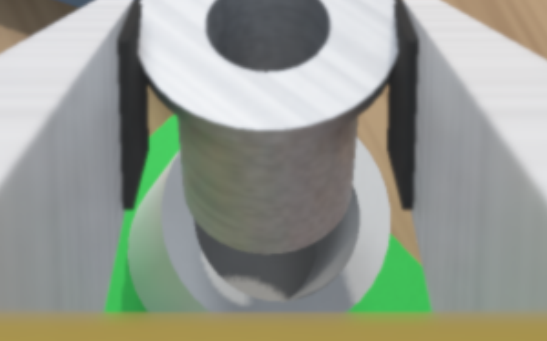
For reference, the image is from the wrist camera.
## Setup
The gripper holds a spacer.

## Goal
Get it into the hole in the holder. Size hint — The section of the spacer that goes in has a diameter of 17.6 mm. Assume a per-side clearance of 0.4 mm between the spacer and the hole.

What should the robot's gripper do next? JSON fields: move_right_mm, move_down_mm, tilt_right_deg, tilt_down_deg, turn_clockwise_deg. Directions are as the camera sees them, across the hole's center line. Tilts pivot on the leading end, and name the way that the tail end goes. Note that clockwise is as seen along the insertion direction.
{"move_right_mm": 2.6, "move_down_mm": 2.4, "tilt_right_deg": 11, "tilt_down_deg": 25, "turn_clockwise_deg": 0}
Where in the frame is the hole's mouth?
(277, 214)
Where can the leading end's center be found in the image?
(267, 180)
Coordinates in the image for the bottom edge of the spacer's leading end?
(267, 254)
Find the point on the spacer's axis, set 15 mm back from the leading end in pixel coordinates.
(267, 89)
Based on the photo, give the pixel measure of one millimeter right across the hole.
9.0
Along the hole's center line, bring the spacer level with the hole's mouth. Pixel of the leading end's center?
(254, 191)
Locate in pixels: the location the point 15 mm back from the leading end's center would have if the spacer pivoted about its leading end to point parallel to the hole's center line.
(301, 153)
